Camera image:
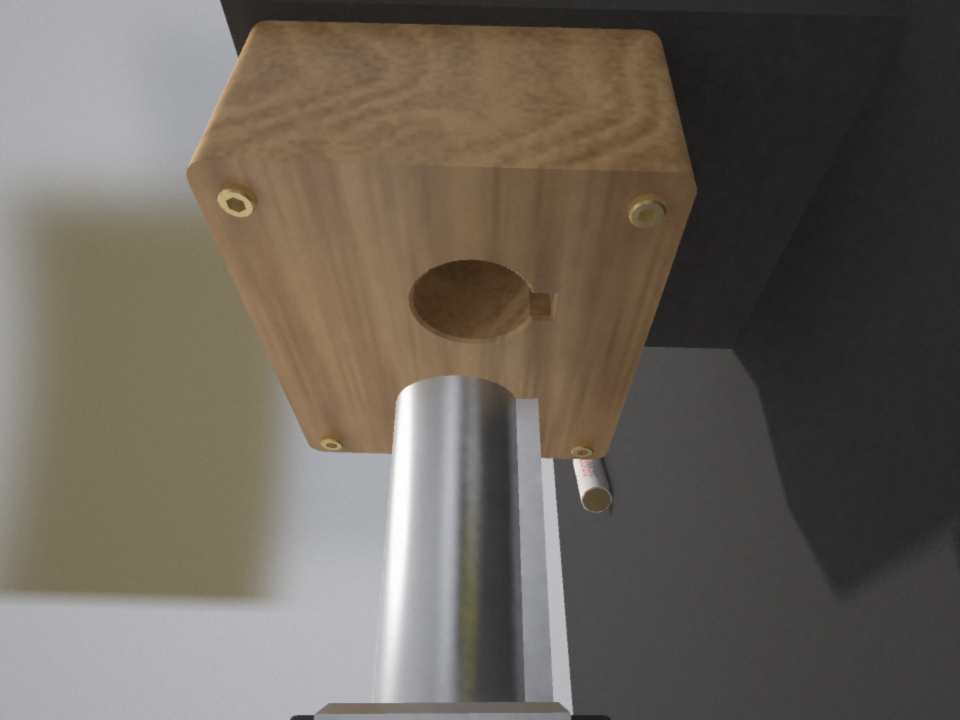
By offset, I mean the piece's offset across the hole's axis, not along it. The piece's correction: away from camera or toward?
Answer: Toward the camera.
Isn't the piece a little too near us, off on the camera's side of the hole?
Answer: No
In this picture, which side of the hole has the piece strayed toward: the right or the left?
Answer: It has strayed toward the left.
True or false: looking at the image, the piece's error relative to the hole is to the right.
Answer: False
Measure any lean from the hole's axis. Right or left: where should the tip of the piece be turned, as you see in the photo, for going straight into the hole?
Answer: right
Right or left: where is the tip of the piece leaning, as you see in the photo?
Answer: left
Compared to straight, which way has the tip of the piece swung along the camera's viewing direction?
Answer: Toward the camera
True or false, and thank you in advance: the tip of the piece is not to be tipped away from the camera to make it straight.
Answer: False
